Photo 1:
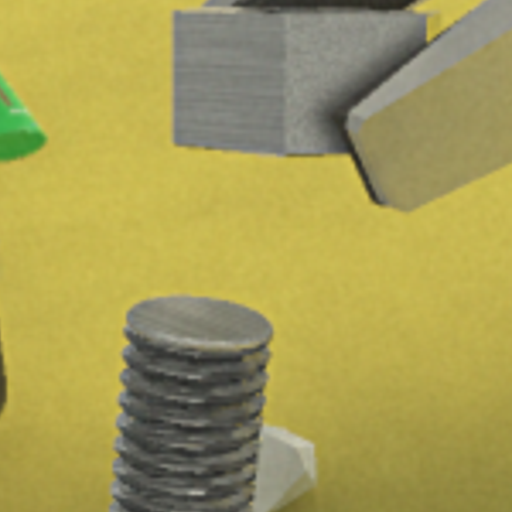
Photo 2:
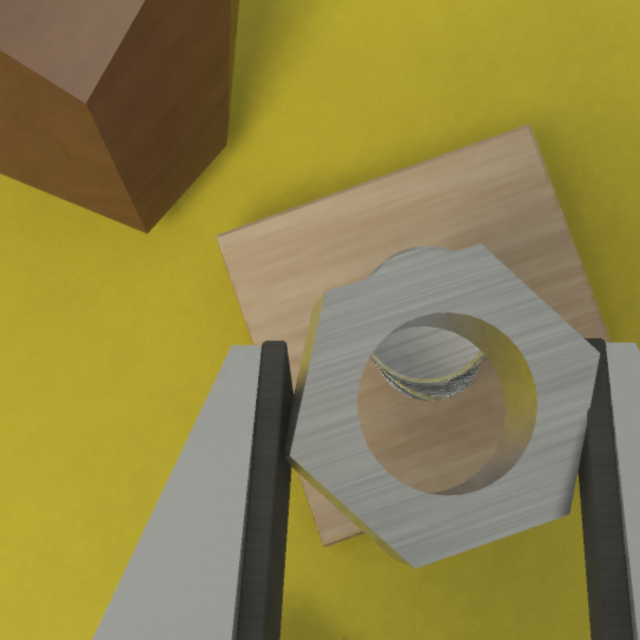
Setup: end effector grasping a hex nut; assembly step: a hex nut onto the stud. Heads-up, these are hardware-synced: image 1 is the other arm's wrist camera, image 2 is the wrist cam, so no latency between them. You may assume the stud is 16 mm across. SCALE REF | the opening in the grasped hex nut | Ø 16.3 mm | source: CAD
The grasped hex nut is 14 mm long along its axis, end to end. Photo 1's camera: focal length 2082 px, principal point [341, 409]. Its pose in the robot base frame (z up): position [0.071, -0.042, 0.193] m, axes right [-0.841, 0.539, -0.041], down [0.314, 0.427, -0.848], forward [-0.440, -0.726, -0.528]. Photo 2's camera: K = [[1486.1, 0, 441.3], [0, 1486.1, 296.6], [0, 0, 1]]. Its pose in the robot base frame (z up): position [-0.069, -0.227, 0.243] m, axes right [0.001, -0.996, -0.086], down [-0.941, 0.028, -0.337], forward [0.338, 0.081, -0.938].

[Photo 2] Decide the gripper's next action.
Tilt the hex nut's back end 10° left, pivoting on its leading end. Move the hex nut 11.0 mm toward the top of the picture. Then guide it straight on.
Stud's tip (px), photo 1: [200, 317]
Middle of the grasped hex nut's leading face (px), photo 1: [309, 144]
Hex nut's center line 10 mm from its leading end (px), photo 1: [310, 46]
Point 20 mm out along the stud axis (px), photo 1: [218, 130]
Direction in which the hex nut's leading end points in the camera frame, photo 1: [-0.02, 0.98, 0.22]
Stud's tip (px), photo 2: [425, 313]
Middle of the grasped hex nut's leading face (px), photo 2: [424, 409]
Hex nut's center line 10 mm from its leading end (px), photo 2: [441, 405]
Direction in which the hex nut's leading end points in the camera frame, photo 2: [-0.17, 0.11, 0.98]
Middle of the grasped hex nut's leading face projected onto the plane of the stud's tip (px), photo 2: [426, 413]
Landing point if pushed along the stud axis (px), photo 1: [290, 310]
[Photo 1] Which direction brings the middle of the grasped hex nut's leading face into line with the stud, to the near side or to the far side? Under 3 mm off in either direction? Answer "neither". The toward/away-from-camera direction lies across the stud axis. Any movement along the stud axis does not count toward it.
Near side
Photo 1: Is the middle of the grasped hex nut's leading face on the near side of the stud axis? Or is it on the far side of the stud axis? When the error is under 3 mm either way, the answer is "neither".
Far side
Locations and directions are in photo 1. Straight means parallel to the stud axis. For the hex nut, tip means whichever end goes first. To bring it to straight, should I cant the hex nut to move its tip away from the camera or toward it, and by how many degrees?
Tip away from the camera, 8°
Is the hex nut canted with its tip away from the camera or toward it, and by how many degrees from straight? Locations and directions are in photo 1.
Tip toward the camera, 8°
